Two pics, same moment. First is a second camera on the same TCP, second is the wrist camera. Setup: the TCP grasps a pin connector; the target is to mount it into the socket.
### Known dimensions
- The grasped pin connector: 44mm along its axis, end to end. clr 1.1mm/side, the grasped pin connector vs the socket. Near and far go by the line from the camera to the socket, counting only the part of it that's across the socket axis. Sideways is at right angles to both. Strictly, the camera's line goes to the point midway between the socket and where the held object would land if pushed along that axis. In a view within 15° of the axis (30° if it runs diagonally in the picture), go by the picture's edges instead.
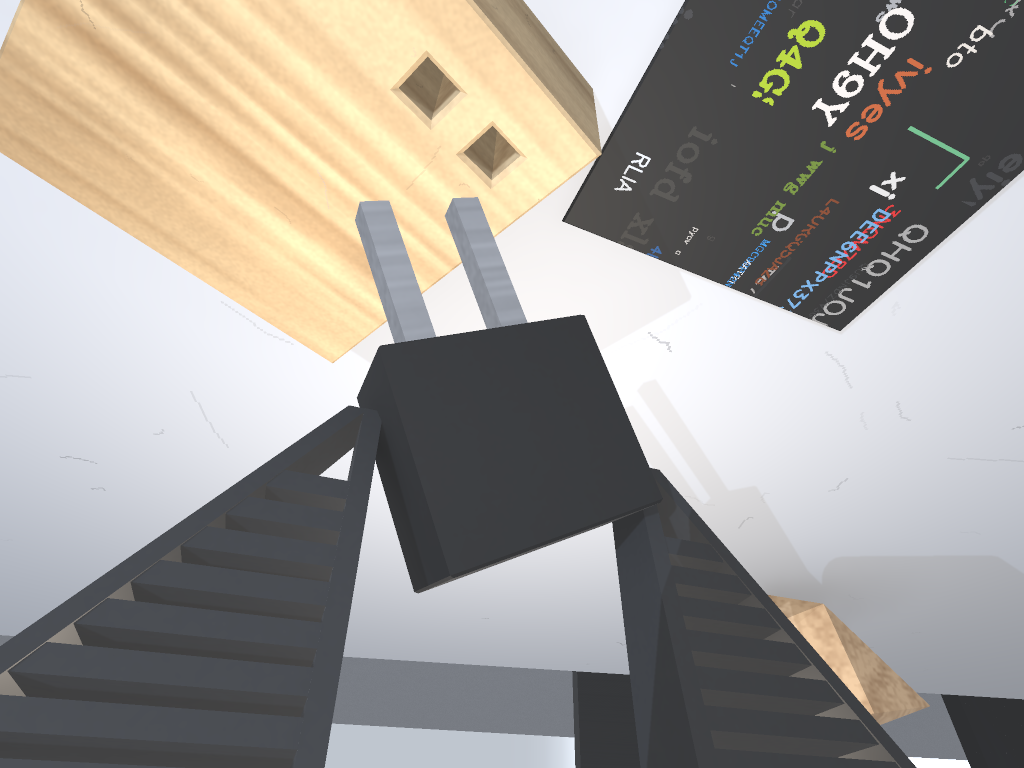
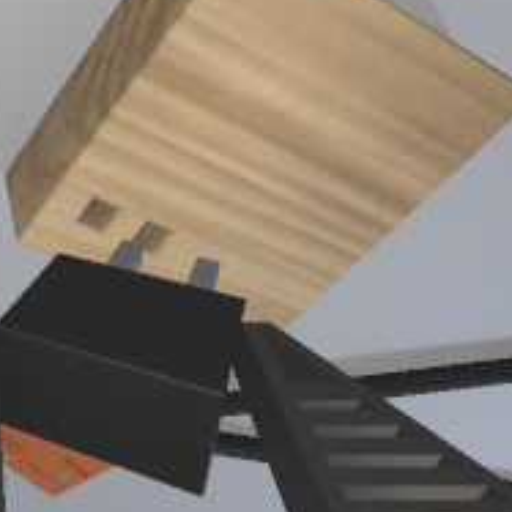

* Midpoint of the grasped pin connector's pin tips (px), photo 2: [168, 260]
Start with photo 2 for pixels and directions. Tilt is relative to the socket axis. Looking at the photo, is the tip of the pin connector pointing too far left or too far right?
It's pointing too far right.
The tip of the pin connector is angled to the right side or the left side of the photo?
It is angled to the right side.
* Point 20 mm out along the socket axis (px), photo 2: [155, 305]
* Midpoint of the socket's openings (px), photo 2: [125, 228]
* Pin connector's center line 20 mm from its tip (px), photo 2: [142, 314]
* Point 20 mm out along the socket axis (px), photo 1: [446, 204]
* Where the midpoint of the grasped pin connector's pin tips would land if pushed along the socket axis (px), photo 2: [144, 206]
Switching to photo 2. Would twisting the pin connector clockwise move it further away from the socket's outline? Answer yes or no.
No
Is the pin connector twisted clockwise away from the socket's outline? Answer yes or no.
No
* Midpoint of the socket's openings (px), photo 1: [461, 125]
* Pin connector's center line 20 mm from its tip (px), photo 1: [468, 348]
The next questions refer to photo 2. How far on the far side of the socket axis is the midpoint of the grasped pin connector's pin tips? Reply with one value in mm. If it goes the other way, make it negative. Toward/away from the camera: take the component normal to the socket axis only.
-3.3
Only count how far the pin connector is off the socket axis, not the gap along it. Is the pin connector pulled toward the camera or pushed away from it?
pulled
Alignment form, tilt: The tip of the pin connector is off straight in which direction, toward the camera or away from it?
The tip is off straight by 27.4° away from the camera.
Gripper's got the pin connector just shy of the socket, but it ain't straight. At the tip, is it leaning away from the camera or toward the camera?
Away
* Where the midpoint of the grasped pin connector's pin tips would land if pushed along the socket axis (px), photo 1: [432, 151]
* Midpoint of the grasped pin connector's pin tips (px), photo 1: [418, 208]
